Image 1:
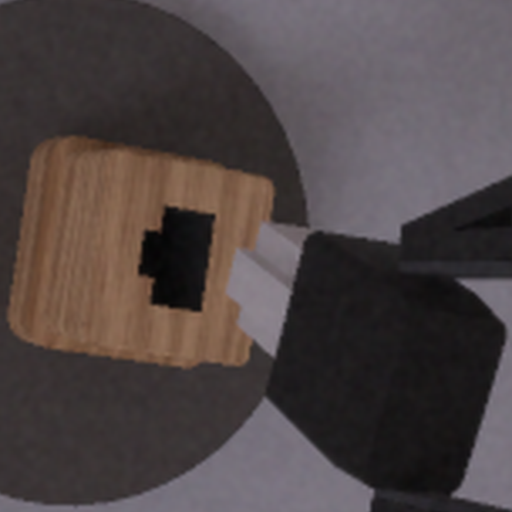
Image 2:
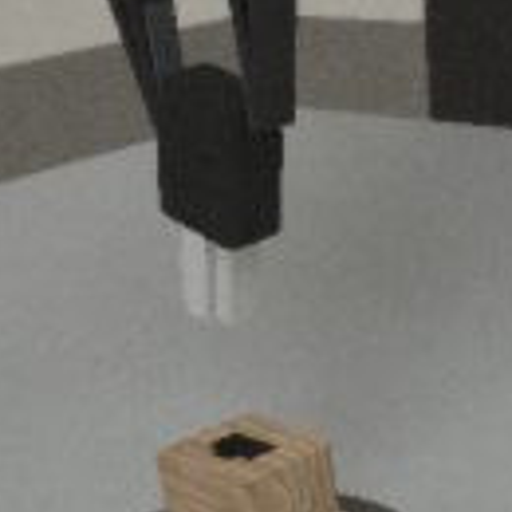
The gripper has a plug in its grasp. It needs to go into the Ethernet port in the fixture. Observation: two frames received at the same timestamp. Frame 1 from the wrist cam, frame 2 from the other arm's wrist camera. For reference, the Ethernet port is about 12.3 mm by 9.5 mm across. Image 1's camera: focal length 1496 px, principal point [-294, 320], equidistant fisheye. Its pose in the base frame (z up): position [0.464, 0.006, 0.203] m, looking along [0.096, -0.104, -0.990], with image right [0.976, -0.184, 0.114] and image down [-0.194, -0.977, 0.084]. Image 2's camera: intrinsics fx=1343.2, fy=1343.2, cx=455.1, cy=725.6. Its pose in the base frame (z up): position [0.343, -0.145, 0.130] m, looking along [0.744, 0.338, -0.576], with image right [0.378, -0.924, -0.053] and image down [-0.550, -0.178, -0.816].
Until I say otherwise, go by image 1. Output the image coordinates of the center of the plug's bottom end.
[275, 276]

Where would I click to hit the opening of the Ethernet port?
[182, 259]

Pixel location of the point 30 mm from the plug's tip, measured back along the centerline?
[402, 377]

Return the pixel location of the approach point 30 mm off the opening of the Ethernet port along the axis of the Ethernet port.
[299, 272]

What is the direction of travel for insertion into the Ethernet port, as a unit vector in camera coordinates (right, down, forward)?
[-0.11, -0.08, 0.99]

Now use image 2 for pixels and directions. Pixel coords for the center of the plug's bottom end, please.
[220, 306]

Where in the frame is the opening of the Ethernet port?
[242, 445]

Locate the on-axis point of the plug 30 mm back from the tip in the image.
[219, 130]

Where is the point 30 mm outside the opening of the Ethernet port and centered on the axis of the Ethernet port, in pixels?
[217, 281]

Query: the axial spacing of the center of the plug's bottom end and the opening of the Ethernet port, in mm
26 mm

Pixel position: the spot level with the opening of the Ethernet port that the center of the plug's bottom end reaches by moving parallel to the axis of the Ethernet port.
[242, 448]

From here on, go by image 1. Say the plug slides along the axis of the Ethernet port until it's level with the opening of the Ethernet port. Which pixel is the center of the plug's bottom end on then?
[177, 264]

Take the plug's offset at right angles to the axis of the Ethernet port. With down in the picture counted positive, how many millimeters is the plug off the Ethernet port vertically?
1 mm

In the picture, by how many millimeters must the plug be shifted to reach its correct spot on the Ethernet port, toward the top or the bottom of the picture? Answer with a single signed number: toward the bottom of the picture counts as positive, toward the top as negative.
-1 mm

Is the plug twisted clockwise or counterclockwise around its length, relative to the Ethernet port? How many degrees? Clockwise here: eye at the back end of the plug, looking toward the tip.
counterclockwise, 2 degrees

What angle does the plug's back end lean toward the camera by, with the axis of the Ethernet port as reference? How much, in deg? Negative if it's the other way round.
2

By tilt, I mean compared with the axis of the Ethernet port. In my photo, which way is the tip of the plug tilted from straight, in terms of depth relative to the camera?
Away from the camera

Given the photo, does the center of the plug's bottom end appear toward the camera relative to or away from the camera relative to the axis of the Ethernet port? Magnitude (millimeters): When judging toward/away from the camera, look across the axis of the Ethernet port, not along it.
toward, 1 mm

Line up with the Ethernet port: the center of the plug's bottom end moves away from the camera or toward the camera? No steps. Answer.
away

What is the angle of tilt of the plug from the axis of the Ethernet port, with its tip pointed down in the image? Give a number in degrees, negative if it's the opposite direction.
-14

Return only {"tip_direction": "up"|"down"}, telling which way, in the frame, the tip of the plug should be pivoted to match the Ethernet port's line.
{"tip_direction": "down"}

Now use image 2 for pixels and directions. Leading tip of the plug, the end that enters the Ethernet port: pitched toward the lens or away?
Away
